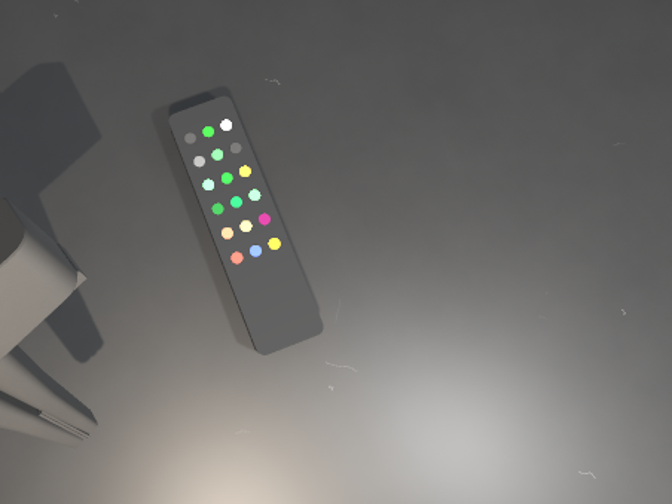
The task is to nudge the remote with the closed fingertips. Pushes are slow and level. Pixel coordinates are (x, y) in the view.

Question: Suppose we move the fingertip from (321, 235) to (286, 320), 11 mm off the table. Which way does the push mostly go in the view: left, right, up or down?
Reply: down

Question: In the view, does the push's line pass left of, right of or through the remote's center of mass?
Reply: Right of it

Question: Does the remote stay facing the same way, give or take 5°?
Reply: No.
